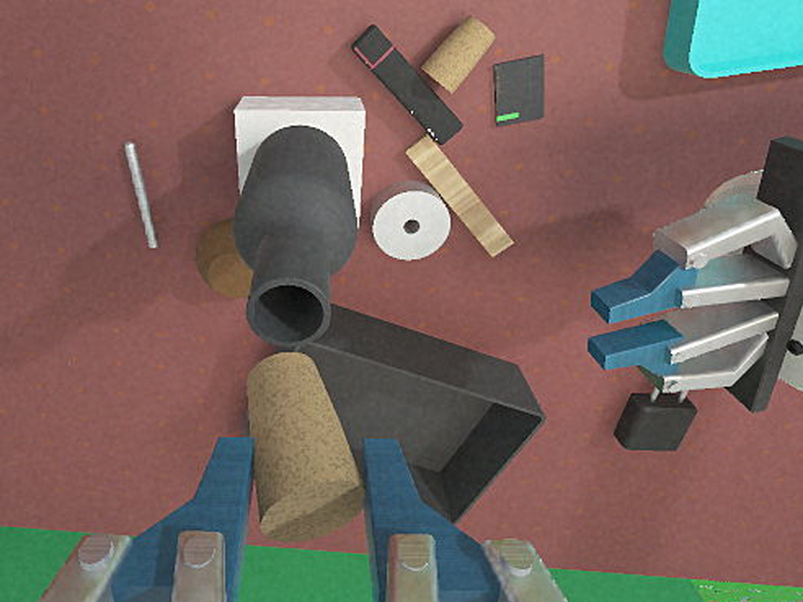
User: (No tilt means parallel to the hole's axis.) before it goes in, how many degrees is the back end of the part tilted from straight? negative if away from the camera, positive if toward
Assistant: -6.3°
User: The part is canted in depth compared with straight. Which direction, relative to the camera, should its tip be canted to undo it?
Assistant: Away from the camera
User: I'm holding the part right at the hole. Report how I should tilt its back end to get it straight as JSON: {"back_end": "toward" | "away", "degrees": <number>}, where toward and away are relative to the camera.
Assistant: {"back_end": "toward", "degrees": 6.3}
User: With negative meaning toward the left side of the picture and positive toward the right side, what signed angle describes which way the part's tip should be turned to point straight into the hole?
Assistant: +15.3°
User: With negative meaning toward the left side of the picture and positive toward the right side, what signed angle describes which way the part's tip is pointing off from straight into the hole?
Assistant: -15.3°
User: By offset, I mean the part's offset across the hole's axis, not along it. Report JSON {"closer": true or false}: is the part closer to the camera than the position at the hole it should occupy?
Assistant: {"closer": true}
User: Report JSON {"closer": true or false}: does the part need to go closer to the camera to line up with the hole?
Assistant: {"closer": false}
